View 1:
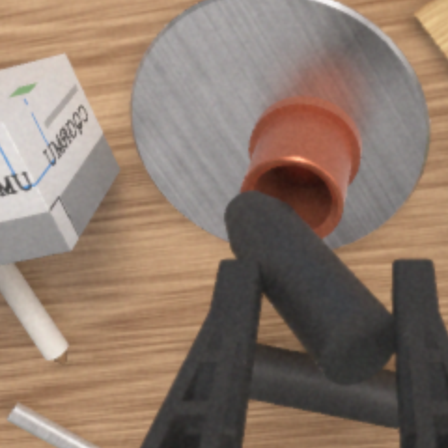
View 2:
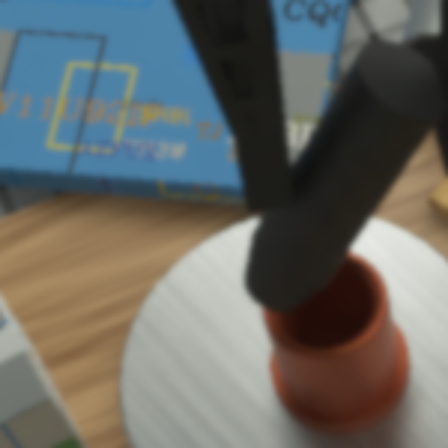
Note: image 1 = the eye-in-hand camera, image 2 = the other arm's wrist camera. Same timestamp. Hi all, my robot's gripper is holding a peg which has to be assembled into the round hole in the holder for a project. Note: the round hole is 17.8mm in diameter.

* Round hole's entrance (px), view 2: [324, 301]
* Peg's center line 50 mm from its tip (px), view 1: [359, 345]
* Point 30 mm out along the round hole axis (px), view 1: [267, 289]

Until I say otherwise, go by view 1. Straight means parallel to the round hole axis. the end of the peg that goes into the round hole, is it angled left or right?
left

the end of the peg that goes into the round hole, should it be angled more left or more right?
right
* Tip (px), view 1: [247, 212]
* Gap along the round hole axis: 6 mm
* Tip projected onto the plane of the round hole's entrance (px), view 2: [276, 307]
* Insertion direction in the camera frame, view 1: [0.09, -0.48, 0.87]

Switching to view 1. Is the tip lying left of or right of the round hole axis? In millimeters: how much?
Left, 8 mm
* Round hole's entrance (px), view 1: [291, 203]
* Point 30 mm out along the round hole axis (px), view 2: [299, 200]
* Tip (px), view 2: [271, 288]
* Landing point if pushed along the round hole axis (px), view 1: [252, 197]

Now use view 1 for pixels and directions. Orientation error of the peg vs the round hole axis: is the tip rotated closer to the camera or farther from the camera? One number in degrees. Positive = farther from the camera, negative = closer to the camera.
14

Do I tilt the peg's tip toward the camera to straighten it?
Yes.
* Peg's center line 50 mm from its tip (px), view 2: [402, 80]
